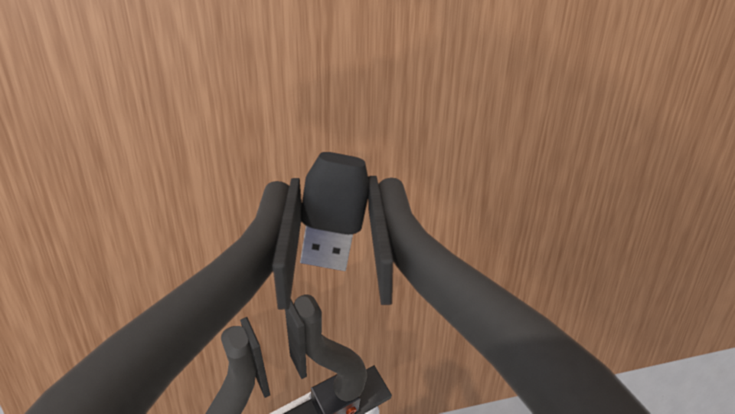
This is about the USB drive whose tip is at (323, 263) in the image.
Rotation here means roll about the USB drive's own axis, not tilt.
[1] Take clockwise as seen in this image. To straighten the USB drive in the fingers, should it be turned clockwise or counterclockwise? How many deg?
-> 5° counterclockwise
